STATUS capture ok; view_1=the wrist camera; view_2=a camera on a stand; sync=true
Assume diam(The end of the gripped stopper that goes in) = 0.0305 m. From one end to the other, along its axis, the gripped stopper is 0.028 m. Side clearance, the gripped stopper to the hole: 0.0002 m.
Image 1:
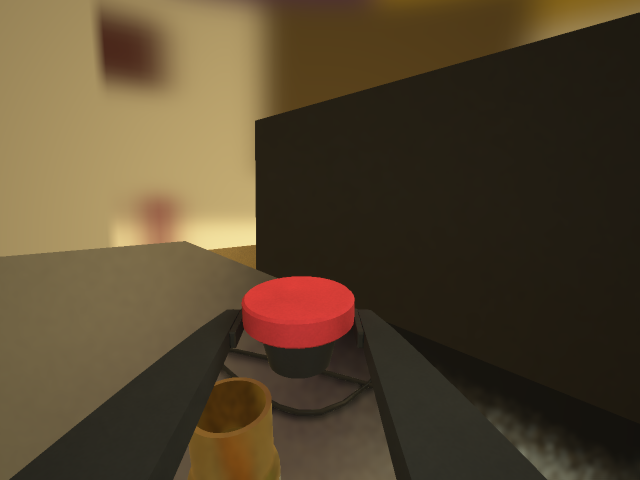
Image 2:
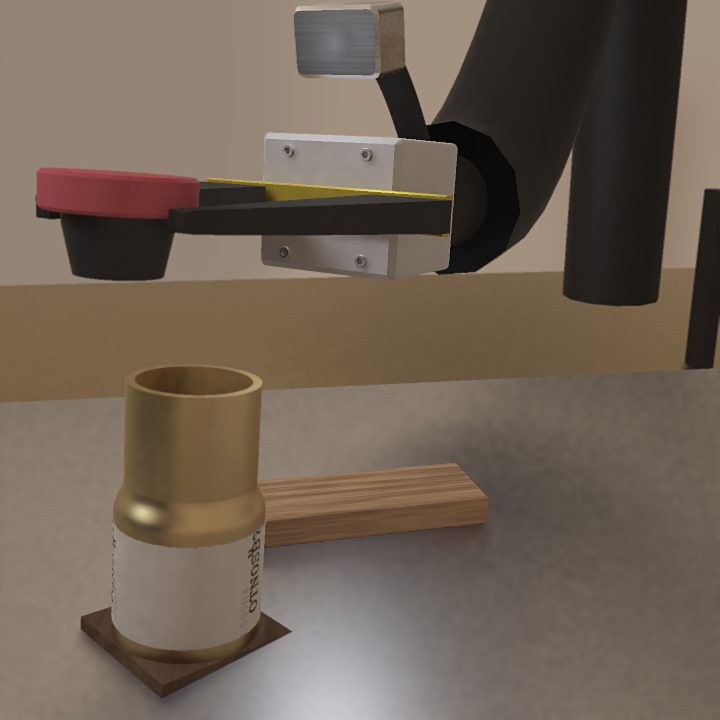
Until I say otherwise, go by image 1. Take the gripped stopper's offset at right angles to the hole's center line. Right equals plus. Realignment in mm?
-29.5 mm
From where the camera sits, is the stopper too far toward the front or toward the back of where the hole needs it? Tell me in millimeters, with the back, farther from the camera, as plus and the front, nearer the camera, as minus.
-9.0 mm
